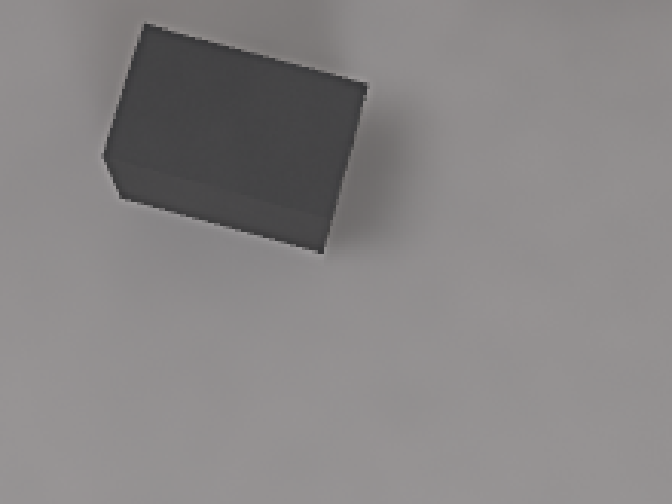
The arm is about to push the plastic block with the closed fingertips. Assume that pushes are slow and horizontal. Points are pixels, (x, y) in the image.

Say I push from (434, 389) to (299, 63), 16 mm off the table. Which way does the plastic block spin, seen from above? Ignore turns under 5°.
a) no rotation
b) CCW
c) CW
b
